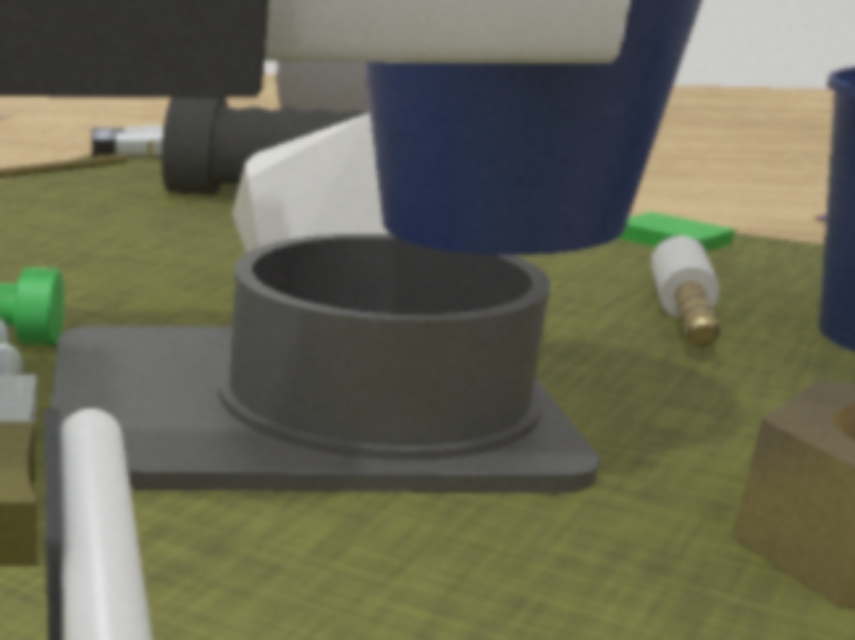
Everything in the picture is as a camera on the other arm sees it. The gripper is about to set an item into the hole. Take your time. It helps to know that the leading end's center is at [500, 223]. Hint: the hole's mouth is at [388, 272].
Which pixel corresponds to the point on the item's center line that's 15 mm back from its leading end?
[509, 137]

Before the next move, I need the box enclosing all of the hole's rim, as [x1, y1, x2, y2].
[251, 237, 531, 314]

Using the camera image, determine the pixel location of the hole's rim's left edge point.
[253, 263]

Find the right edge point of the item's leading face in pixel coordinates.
[624, 226]

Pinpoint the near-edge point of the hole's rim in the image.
[378, 313]

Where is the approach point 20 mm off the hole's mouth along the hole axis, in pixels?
[400, 162]

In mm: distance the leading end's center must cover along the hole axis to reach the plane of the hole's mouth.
10 mm

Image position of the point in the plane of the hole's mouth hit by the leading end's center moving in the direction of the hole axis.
[492, 276]

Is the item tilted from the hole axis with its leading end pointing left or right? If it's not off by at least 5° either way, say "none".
none

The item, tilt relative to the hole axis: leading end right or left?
Right

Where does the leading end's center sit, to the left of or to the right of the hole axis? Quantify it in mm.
18 mm right

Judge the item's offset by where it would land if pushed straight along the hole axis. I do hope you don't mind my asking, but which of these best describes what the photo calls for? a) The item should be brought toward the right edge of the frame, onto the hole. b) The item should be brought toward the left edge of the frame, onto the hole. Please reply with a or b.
b
